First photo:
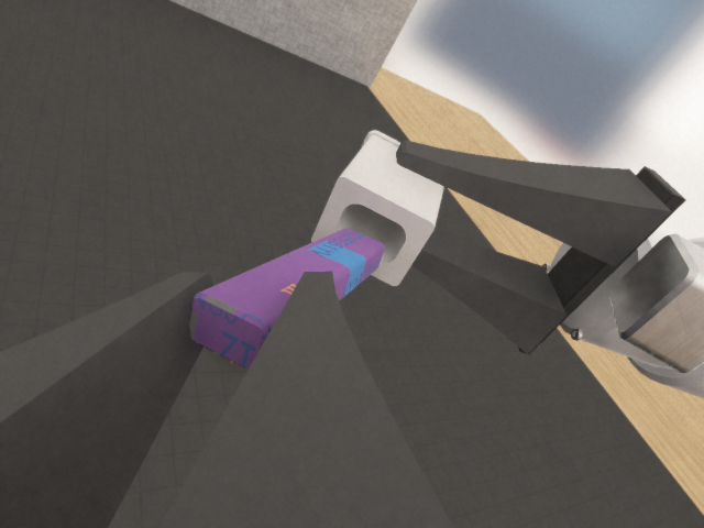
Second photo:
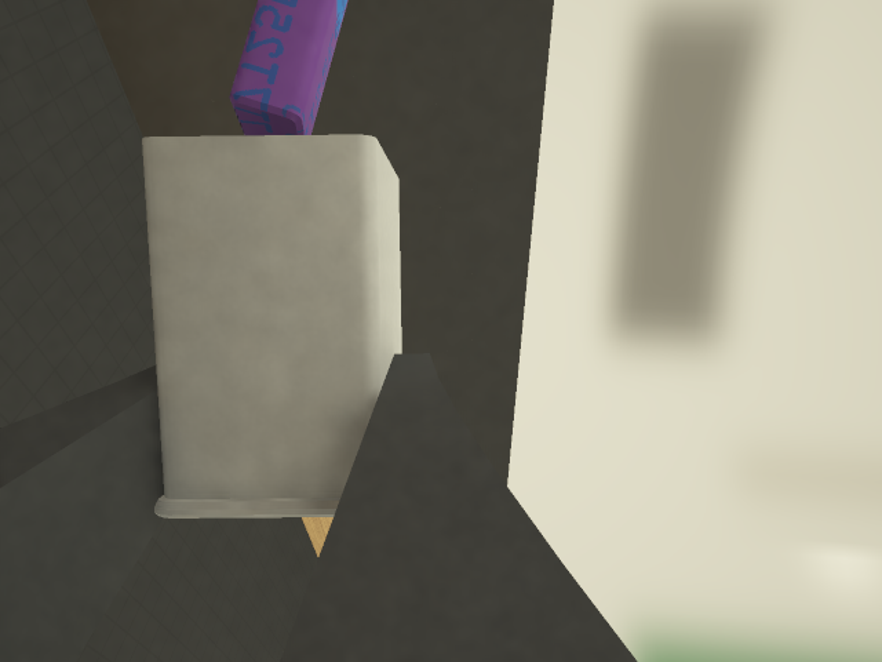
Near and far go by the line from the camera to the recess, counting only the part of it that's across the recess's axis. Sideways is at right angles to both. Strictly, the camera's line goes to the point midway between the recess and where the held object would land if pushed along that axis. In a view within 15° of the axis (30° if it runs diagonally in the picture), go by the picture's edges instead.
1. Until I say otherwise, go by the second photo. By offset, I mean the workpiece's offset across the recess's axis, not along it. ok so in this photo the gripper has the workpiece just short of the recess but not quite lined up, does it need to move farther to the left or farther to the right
farther to the right
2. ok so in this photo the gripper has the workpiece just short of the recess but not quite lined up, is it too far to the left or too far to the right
too far to the left
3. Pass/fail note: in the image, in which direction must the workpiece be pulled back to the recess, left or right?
Right
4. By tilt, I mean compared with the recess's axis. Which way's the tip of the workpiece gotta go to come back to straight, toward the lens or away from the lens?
Away
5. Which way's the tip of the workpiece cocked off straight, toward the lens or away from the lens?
Toward
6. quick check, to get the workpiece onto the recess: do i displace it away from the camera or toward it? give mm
toward the camera, 1.5 mm
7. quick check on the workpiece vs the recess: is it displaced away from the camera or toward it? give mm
away from the camera, 1.5 mm
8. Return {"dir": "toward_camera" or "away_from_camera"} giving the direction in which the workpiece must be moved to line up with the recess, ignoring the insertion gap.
{"dir": "toward_camera"}
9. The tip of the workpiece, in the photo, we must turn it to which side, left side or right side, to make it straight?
right
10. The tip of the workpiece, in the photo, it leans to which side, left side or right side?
left
